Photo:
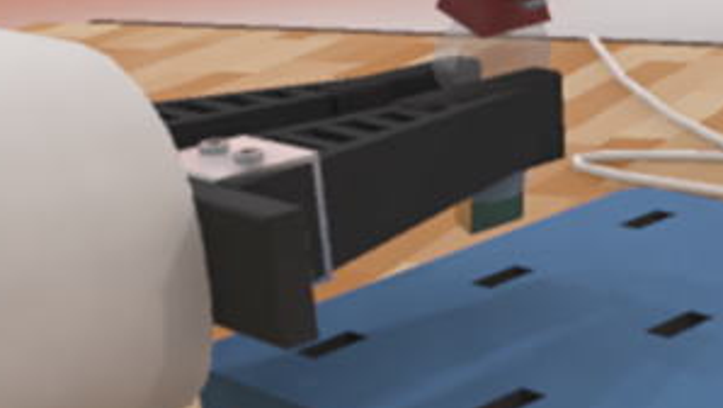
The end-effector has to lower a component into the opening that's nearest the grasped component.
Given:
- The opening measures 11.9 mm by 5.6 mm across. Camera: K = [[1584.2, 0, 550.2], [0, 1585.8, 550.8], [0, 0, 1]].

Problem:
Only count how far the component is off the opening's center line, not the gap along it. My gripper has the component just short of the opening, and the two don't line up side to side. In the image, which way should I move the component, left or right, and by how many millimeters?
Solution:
Right, 1.6 mm
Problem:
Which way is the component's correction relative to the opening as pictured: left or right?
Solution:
Right
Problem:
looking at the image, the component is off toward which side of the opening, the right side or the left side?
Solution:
the left side
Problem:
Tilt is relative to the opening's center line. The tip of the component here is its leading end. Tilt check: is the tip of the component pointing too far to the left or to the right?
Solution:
left
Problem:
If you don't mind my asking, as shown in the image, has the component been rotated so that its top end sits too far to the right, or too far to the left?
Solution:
Its top end sits 6° too far to the right.
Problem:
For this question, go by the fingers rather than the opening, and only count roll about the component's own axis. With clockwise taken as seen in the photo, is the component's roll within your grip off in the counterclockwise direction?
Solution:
No
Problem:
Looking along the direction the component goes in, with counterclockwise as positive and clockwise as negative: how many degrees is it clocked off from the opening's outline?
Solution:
-10°
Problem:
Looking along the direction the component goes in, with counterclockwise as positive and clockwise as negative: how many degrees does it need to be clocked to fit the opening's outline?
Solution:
10°
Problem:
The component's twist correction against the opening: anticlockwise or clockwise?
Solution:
The twist correction is anticlockwise.
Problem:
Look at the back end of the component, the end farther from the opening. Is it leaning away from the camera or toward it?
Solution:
Toward it
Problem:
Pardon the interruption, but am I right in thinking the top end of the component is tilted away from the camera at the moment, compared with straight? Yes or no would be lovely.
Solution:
No
